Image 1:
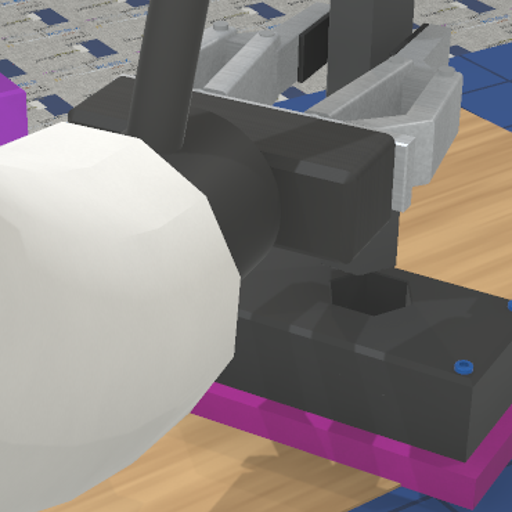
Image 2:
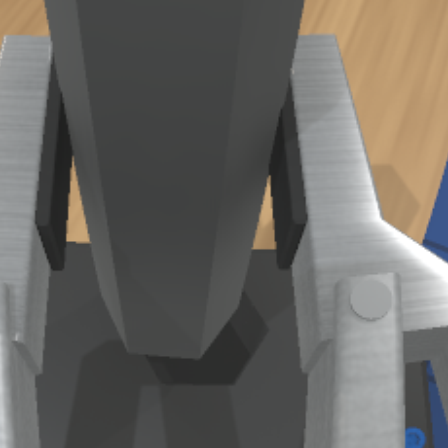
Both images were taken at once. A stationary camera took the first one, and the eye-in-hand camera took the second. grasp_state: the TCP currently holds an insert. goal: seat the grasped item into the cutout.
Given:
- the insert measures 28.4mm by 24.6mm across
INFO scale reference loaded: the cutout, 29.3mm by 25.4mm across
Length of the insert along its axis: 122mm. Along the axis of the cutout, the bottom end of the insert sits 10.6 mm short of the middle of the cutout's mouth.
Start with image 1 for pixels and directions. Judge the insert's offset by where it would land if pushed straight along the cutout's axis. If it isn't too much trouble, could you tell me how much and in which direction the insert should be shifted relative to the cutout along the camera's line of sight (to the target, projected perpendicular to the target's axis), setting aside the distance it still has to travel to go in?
4.9 mm toward the camera
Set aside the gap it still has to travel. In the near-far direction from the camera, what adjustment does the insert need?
Move it nearer the camera.
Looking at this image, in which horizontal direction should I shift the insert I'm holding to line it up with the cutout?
To the right.
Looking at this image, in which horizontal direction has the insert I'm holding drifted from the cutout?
To the left.
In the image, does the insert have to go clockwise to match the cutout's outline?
No.
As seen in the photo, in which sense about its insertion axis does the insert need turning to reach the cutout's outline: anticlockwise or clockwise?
anticlockwise
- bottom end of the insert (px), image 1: (357, 255)
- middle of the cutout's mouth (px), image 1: (370, 292)
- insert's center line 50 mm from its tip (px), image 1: (365, 113)
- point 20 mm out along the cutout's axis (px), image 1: (373, 237)
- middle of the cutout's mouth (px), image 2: (199, 329)
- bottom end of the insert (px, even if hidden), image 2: (169, 302)
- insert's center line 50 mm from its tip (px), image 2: (170, 199)
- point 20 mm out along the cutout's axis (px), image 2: (202, 300)
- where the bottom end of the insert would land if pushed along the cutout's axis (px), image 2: (169, 317)
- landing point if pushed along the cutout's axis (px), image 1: (355, 283)
